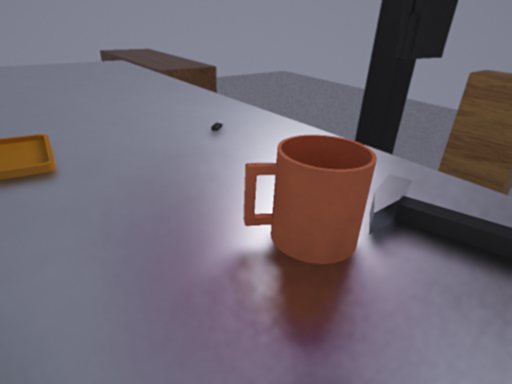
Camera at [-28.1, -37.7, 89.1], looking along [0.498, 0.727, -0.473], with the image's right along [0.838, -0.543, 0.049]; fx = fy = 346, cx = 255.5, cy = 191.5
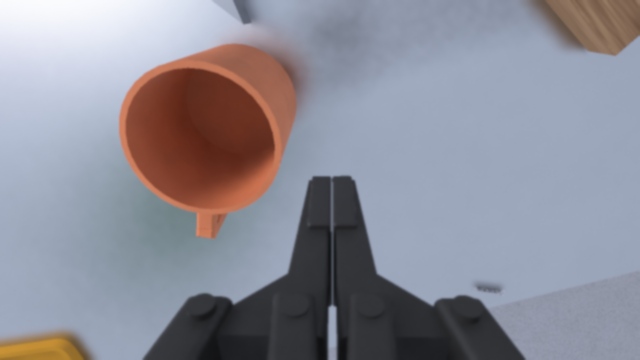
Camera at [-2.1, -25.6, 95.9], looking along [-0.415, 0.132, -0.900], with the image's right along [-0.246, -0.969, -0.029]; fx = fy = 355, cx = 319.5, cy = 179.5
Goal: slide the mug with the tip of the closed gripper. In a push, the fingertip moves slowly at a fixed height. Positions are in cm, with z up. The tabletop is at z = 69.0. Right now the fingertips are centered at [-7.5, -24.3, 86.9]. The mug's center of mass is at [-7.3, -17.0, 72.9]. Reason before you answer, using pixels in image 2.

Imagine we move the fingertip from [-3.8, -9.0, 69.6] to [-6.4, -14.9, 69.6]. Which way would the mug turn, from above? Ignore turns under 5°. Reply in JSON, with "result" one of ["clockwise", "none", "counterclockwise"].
Center of mass: [226, 125]
Path: [121, 93] to [208, 107]
The line of the push goes through the center of mass.
That leaves almost no lever to turn it.
Answer: {"result": "none"}
